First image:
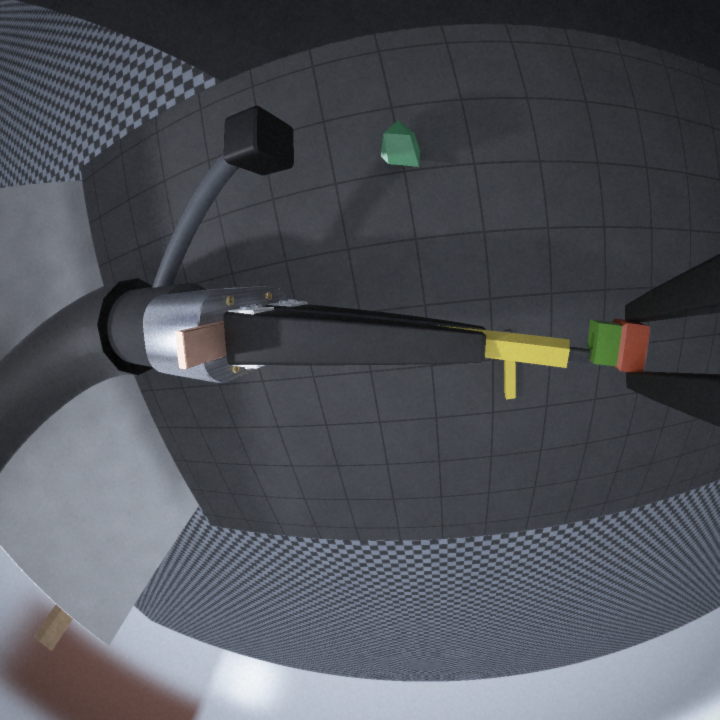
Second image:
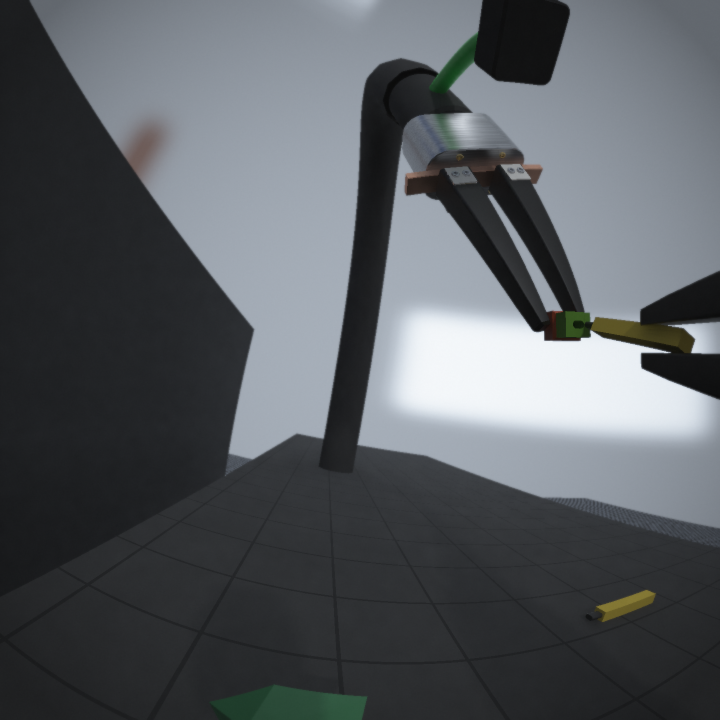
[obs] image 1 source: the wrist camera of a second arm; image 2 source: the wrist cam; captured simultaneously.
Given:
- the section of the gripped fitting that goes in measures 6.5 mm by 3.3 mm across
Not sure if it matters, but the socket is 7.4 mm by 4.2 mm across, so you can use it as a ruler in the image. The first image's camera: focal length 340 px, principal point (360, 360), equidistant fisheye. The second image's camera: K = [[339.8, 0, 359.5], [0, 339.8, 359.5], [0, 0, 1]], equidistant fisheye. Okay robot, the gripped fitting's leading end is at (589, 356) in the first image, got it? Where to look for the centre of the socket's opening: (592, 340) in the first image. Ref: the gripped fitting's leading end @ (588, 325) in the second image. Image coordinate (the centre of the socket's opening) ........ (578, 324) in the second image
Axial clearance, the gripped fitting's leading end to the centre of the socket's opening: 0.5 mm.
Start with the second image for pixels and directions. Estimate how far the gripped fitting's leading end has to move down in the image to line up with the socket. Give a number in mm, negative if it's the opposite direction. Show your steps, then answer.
Leading end at (588, 325), socket at (578, 324)
Gap along the axis ≈ 0.5 mm
Pushed straight in, it lands at (588, 325)
Its miss has a component of 2.6 px down in the image
Scale that way ≈ 1.95 px/mm
Offset = 2.6 / 1.95 = 1.3 mm
Answer: -1.3
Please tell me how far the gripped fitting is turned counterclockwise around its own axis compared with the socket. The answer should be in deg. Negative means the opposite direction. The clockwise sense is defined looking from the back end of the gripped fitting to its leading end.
-23
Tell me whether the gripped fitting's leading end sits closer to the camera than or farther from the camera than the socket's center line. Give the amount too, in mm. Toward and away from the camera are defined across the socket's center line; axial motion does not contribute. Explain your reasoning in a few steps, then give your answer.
The second image: leading end at (588, 325), socket at (578, 324)
The first image: leading end at (589, 356), socket at (592, 340)
Let g be the gap along the axis, d the offset away from the second image's camera, and s the offset downward in the second image
s ≈ 1.3 mm
In the second image it looks 5.6 mm out along the axis: 0.56 g + 0.83 d - 0.01 s = 5.6
In the first image it looks 0.9 mm out along the axis: 0.95 g + 0.01 d + 0.31 s = 0.9
Solving: g = 0.5 mm, d = 6.5 mm
Answer: 6.5 mm farther
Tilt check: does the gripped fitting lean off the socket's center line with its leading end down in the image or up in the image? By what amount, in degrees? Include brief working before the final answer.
Leading end at (588, 325)
50 mm back along its center line: (654, 336)
If it were straight, that would be at (654, 318)
The difference has a component of 18.4 px down in the image
At about 2.56 px/mm, that's 18.4 / 2.56 = 7.2 mm
Its back end leans asin(7.2 / 50) = 8° that way, so its leading end points up in the image
Answer: 8° up
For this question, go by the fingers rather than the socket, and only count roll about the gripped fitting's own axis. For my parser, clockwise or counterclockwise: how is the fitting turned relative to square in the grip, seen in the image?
clockwise
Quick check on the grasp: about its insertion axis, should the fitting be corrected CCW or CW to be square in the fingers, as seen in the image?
CCW
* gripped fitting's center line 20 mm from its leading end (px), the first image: (543, 350)
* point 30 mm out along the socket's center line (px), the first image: (524, 334)
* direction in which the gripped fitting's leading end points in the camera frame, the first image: [0.87, 0.12, -0.48]
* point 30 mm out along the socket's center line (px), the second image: (613, 320)
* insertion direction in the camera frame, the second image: [0.05, -0.02, 1.00]
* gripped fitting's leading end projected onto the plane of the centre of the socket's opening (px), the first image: (590, 356)
